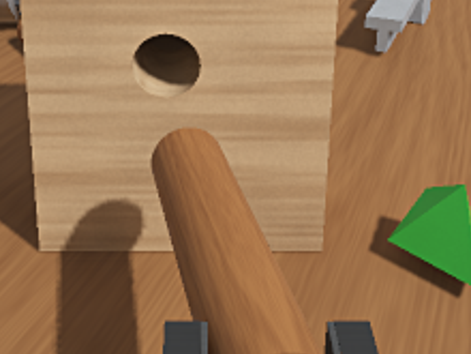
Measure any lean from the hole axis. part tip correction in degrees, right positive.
10.2
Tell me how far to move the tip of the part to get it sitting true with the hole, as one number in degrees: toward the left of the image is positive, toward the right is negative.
-10.2°
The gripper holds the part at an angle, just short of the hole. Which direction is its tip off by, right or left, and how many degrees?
Left, 10.2 degrees
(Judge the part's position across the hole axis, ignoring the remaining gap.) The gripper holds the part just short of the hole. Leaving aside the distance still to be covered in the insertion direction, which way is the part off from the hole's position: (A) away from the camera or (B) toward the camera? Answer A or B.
A
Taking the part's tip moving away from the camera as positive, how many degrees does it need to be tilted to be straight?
-4.8°
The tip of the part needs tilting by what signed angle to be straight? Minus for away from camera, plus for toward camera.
+4.8°
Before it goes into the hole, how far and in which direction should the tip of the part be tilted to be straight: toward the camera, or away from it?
4.8° toward the camera
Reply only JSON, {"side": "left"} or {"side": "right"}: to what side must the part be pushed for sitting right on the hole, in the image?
{"side": "left"}
